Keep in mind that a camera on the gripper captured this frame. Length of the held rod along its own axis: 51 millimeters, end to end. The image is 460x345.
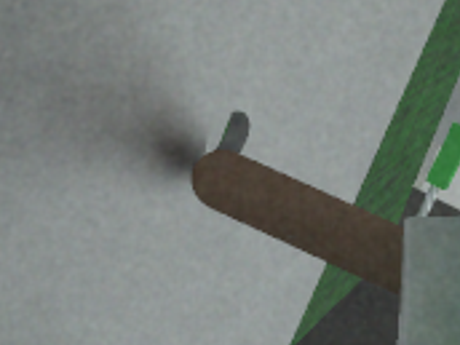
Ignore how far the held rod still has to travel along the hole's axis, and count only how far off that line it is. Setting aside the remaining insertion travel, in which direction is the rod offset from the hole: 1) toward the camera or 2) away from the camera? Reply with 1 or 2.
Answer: 1
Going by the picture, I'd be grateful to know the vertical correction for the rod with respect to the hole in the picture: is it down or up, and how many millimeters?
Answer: Up, 3 mm
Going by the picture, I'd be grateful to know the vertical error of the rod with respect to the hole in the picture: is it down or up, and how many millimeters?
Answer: Down, 3 mm
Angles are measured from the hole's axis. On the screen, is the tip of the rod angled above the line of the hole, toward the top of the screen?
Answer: No
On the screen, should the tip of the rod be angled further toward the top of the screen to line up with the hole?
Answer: Yes
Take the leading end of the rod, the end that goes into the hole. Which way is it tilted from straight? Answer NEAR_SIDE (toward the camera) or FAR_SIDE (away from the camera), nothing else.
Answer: NEAR_SIDE
